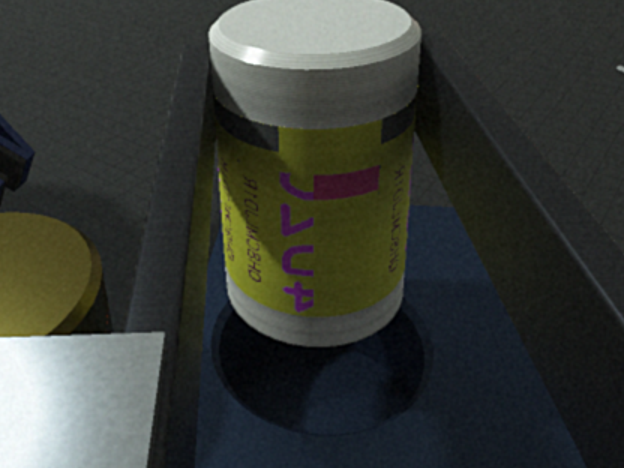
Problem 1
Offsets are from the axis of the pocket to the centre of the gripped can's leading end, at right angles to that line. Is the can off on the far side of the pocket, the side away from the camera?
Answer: Yes

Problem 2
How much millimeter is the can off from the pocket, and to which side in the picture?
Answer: 2 mm to the left

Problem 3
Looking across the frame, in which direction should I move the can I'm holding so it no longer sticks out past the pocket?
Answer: To the right.

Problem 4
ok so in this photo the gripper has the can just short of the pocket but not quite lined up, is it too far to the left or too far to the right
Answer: too far to the left
